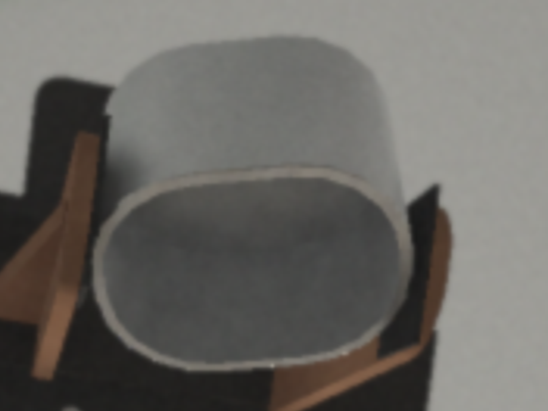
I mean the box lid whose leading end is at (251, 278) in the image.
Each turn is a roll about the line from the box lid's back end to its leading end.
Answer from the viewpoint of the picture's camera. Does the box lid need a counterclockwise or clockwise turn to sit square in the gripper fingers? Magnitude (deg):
Clockwise, 19°
